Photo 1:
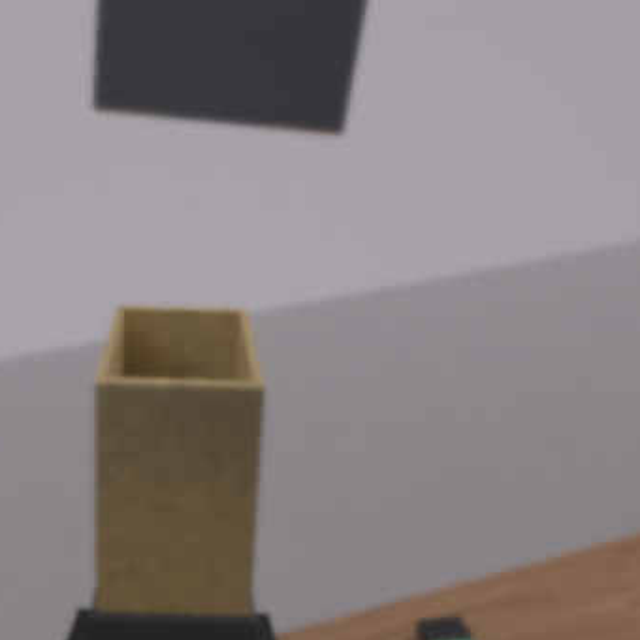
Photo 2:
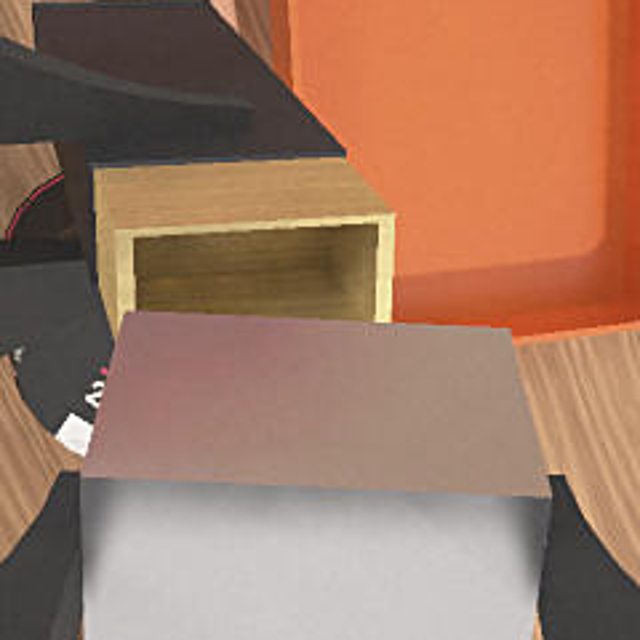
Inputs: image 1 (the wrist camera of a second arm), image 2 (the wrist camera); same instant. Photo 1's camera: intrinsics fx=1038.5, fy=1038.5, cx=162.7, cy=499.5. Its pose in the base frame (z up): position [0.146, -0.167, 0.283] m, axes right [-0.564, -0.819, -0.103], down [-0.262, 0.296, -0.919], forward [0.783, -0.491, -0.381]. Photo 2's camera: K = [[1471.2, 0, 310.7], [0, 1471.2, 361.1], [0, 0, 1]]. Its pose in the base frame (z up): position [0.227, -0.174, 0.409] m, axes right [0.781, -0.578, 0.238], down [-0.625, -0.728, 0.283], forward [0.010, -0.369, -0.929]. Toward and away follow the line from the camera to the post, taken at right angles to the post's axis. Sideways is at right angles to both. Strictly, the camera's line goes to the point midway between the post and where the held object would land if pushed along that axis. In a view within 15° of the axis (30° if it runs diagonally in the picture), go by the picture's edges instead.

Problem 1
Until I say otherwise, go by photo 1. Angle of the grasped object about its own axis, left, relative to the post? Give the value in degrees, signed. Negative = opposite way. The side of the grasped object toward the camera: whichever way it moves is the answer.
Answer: +1.3

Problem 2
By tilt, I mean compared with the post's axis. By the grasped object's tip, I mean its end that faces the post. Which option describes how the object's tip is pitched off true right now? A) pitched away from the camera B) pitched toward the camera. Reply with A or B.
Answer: A

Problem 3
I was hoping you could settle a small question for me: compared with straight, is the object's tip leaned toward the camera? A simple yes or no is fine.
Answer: No

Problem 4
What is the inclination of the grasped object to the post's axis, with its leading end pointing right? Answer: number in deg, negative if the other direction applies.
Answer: -3.9

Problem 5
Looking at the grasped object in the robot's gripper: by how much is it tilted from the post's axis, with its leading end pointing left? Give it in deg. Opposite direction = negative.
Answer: +3.9

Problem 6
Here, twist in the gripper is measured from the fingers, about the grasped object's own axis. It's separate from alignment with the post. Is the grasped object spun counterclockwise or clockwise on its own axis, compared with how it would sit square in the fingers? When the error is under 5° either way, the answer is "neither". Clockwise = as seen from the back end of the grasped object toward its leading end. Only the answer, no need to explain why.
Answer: neither
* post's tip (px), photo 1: x=181, y=340
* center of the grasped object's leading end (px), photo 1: x=220, y=65
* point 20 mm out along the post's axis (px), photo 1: x=187, y=124
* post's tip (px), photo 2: x=257, y=285
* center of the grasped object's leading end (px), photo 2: x=312, y=409
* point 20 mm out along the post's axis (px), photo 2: x=299, y=360
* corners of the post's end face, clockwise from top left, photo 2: x=115, y=230, x=395, y=213, x=390, y=337, x=119, y=358
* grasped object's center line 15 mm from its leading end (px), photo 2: x=311, y=497
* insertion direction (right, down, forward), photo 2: [-0.23, -0.40, 0.89]
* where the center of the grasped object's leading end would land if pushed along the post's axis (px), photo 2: x=258, y=310
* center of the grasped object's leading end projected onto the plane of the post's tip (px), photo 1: x=209, y=341
